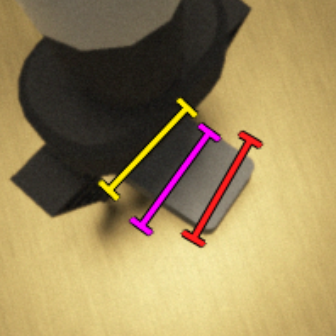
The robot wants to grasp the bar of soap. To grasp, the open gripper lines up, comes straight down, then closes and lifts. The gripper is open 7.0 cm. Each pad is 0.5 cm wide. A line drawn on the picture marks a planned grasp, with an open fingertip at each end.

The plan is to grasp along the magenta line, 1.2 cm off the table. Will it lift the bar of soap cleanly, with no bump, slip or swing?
Yes
